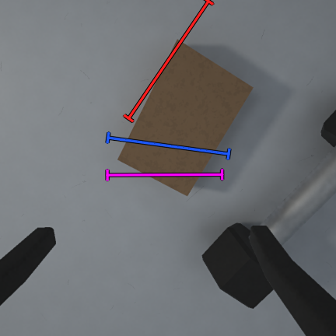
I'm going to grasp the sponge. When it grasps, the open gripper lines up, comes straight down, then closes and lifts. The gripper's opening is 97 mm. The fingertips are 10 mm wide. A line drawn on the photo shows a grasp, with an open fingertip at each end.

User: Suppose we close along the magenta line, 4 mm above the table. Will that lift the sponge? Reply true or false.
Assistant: false
